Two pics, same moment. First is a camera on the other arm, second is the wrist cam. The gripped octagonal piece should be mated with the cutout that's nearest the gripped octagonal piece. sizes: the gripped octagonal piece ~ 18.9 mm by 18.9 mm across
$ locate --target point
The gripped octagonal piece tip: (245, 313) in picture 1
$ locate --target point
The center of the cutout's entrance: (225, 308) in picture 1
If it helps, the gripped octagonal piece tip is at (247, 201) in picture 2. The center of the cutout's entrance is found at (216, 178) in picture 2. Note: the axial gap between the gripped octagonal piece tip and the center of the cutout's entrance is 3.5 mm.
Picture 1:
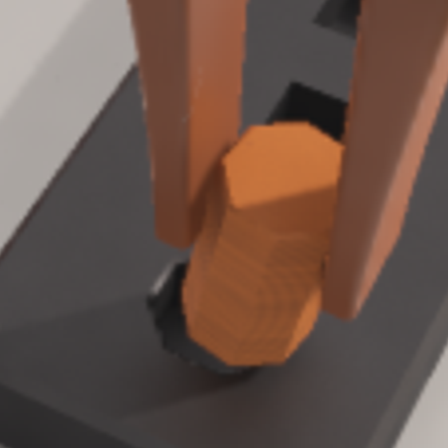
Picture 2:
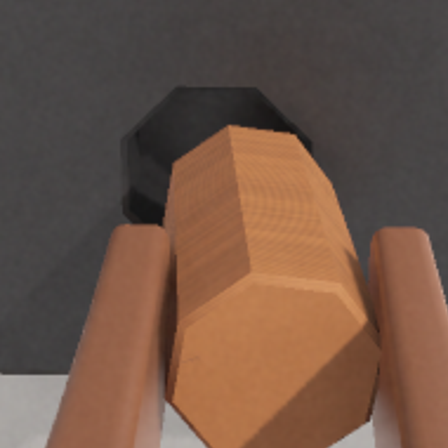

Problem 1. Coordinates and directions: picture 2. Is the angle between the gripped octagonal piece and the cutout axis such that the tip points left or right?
left
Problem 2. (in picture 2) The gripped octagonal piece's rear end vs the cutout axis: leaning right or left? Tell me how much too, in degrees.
right, 6 degrees
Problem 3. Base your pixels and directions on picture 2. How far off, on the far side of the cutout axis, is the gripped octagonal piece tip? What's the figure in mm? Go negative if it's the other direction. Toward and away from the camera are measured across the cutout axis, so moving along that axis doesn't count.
+1
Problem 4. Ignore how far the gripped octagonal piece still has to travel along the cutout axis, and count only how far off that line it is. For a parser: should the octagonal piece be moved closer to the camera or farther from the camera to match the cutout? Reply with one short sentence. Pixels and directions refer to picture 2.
It should be moved closer to the camera.
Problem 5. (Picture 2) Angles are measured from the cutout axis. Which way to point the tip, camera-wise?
Away from the camera.
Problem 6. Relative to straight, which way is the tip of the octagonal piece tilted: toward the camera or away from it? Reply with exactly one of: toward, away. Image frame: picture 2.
toward
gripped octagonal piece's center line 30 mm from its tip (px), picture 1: (281, 206)
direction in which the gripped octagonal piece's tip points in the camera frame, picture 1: [-0.06, 0.49, 0.87]
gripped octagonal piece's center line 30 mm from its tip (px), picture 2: (269, 333)
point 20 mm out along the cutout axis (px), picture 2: (207, 246)
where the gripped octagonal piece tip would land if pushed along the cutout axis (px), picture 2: (247, 190)
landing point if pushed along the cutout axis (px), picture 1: (243, 325)
